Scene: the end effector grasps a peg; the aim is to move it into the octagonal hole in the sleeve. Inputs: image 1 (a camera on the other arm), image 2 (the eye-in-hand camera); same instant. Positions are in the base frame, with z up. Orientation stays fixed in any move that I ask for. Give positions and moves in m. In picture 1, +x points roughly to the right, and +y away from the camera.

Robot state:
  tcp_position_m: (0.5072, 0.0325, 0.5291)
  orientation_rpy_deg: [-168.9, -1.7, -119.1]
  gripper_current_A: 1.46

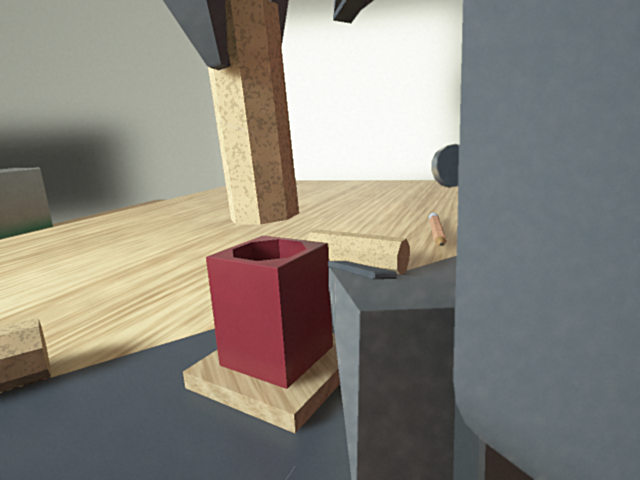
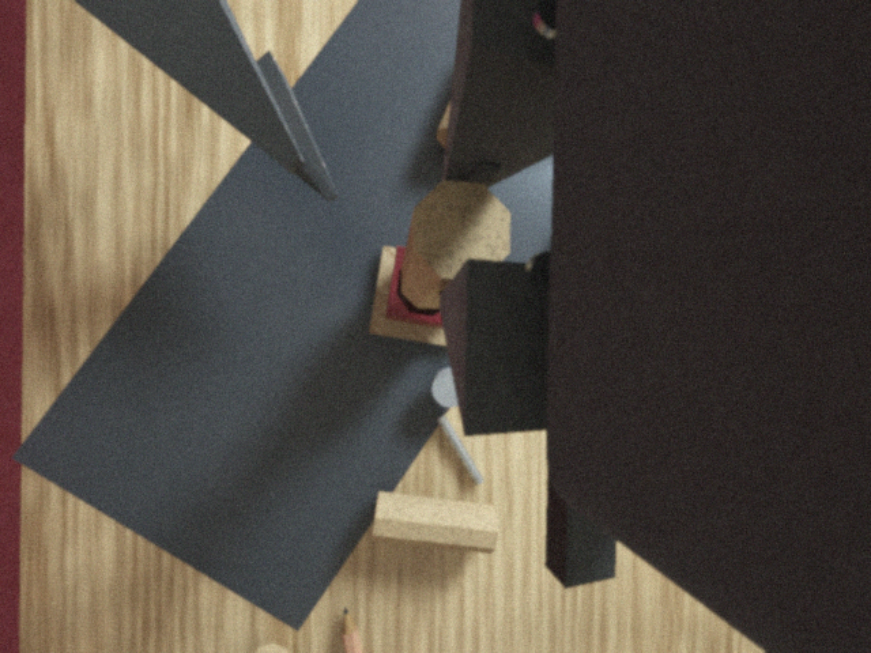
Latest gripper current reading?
1.46 A
